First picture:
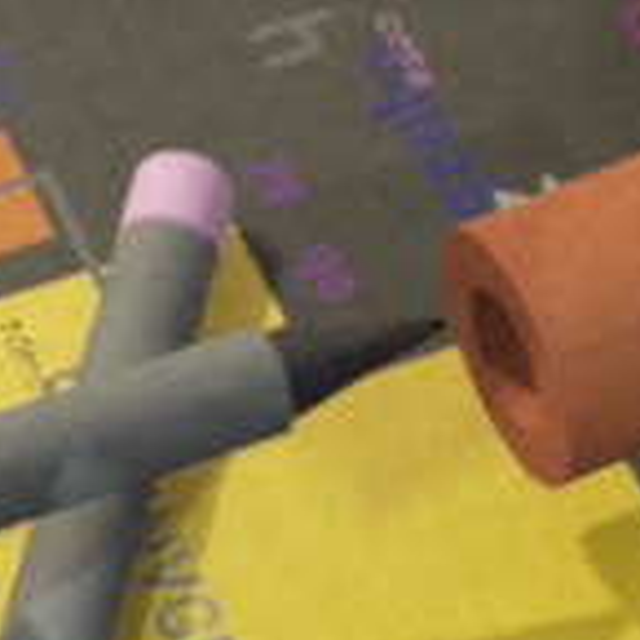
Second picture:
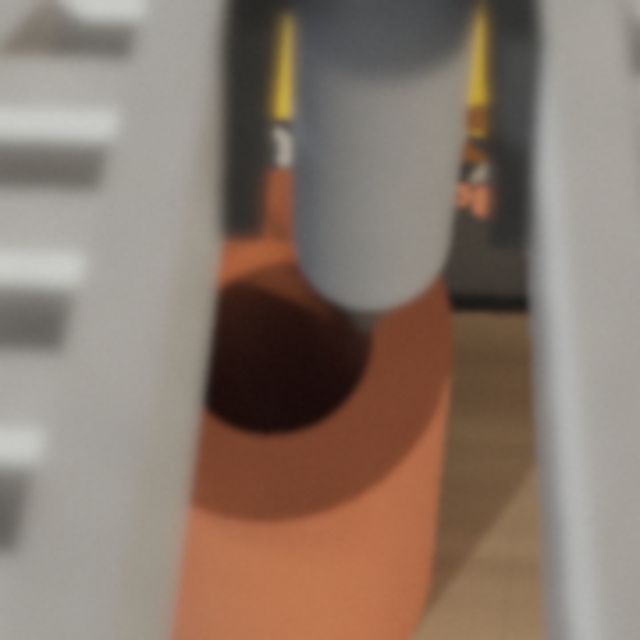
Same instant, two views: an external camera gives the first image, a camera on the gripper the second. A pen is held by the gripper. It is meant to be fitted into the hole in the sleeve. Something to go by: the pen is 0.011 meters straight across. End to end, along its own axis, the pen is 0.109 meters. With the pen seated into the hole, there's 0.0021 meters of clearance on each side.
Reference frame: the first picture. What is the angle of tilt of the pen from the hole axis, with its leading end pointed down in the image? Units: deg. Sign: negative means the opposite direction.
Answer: 3
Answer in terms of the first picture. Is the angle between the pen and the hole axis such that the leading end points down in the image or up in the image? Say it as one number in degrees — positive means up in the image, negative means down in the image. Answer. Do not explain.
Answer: -3
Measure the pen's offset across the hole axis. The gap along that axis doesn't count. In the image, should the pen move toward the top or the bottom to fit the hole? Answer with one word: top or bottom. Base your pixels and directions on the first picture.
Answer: bottom
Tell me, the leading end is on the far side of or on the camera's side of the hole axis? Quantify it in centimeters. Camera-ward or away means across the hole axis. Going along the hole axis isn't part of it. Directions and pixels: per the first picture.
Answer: far side, 0.41 cm
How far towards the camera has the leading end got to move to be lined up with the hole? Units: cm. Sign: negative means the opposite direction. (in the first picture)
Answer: 0.41
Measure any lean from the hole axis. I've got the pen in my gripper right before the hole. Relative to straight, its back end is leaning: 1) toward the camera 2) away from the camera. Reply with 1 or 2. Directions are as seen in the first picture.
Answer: 1
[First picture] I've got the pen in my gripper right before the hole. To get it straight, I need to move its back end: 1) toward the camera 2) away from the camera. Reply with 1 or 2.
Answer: 2
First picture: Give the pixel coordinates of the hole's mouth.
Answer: [504, 359]
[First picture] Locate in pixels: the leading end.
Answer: [443, 322]
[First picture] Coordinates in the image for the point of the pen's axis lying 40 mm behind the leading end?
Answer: [70, 447]
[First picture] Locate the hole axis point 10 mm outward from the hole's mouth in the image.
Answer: [414, 396]
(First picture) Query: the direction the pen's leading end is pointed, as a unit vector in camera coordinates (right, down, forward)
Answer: [0.88, -0.32, 0.36]
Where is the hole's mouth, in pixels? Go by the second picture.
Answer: [275, 335]
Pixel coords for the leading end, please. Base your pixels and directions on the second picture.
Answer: [366, 325]
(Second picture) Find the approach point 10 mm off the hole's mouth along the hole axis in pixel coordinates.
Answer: [272, 277]
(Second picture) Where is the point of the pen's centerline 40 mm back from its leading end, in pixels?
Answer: [378, 97]
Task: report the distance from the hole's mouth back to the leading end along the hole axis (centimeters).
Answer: 0.32 cm
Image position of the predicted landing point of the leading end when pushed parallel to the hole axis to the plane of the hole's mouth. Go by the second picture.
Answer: [365, 343]
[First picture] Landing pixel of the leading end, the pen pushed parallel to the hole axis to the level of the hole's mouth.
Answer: [472, 310]
